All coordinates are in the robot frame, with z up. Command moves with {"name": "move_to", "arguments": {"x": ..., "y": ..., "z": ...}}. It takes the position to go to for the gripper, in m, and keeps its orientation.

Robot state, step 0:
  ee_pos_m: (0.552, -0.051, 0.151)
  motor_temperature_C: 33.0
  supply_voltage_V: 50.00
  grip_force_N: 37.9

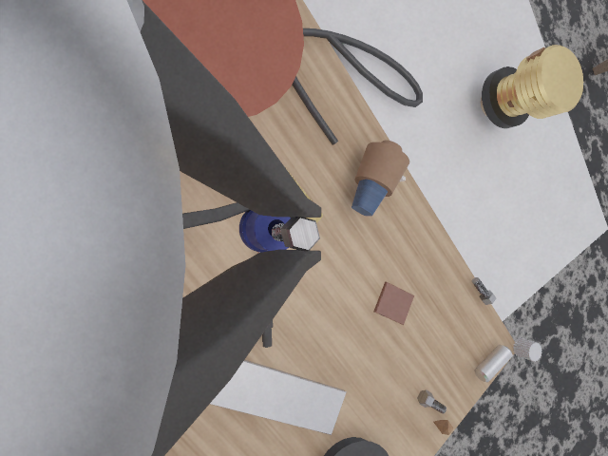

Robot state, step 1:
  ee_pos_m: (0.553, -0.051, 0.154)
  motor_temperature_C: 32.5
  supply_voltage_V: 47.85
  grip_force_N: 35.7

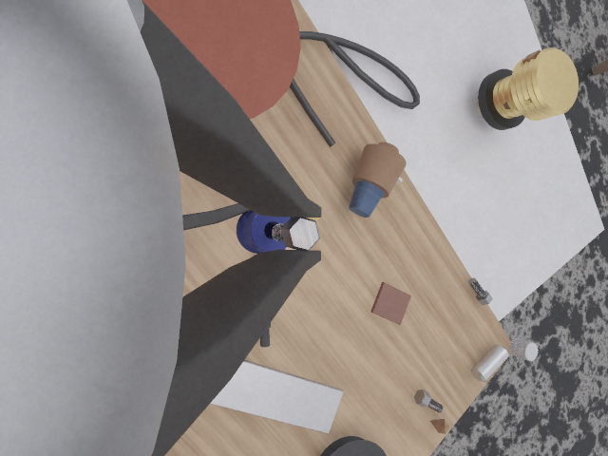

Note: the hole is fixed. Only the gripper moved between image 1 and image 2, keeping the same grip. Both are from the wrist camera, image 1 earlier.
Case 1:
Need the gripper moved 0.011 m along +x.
{"name": "move_to", "arguments": {"x": 0.564, "y": -0.051, "z": 0.154}}
